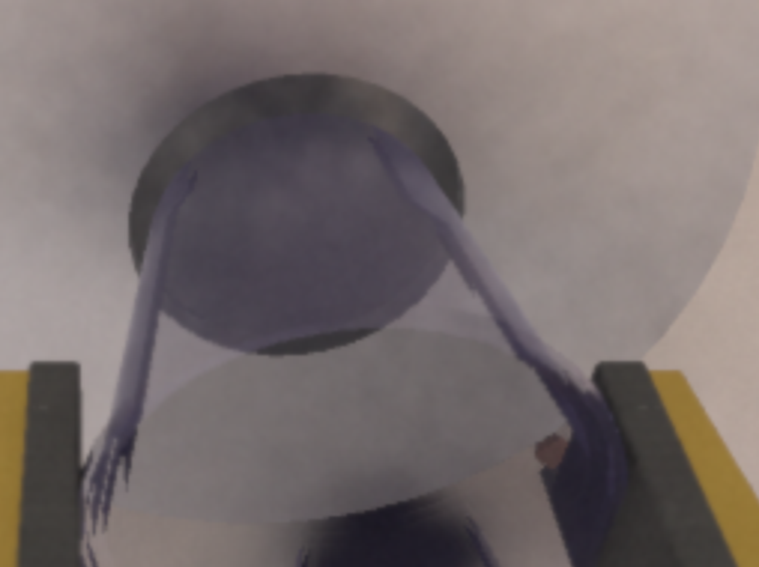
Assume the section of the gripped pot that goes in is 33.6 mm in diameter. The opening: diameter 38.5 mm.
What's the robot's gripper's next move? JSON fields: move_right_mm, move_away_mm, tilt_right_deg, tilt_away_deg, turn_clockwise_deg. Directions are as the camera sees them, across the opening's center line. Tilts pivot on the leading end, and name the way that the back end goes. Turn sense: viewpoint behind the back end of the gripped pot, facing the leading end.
{"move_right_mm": 0.3, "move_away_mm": -1.2, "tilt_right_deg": 0, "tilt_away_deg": 0, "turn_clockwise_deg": 0}

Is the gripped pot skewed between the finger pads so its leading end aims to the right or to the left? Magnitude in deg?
0 deg

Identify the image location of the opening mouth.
(295, 227)

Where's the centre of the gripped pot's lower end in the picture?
(295, 244)

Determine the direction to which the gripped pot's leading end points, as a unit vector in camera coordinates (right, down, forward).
[-0.02, -0.70, 0.71]

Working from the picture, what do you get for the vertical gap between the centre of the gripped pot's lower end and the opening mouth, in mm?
1.6

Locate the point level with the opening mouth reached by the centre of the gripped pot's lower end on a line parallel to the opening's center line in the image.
(294, 236)
